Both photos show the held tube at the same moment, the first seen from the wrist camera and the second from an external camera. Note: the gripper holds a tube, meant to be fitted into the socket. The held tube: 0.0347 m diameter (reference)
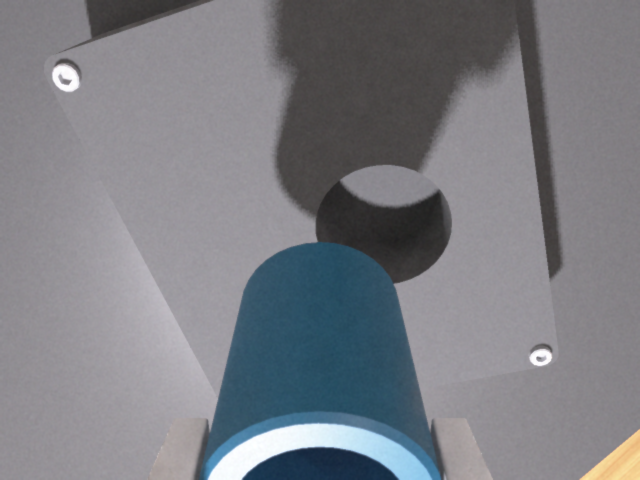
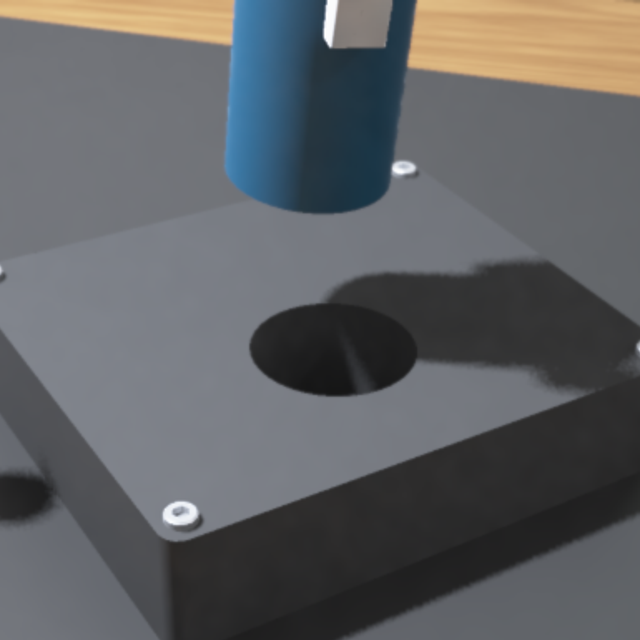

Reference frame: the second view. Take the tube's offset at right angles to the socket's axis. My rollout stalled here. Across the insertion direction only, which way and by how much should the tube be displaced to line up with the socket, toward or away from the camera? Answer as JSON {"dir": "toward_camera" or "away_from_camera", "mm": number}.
{"dir": "toward_camera", "mm": 14.0}
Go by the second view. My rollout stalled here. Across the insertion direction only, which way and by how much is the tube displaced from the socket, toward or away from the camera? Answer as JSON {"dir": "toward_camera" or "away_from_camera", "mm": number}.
{"dir": "away_from_camera", "mm": 14.0}
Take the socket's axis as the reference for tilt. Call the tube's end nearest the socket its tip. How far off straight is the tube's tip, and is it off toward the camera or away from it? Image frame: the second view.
2°, away from the camera
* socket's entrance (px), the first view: [383, 228]
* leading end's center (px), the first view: [320, 313]
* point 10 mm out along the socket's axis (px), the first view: [384, 247]
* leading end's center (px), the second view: [308, 171]
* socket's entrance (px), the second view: [333, 347]
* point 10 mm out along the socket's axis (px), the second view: [335, 308]
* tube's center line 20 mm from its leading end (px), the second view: [317, 80]
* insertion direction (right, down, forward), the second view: [-0.04, 0.77, 0.64]
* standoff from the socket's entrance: 34.3 mm
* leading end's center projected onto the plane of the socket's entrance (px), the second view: [304, 312]
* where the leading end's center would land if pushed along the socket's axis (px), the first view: [326, 236]
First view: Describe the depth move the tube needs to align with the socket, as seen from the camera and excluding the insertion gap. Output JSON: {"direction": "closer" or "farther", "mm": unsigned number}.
{"direction": "closer", "mm": 2.2}
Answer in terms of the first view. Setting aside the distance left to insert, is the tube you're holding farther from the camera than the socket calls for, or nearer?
Farther
